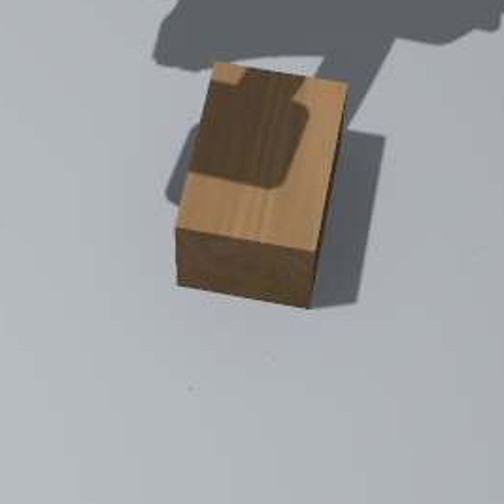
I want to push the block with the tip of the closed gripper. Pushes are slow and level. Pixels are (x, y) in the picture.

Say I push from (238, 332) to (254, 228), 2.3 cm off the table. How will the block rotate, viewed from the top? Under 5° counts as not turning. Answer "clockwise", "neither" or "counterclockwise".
neither

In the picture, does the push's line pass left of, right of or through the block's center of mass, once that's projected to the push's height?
Through it

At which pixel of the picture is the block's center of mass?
(261, 185)

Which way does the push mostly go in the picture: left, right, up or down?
up
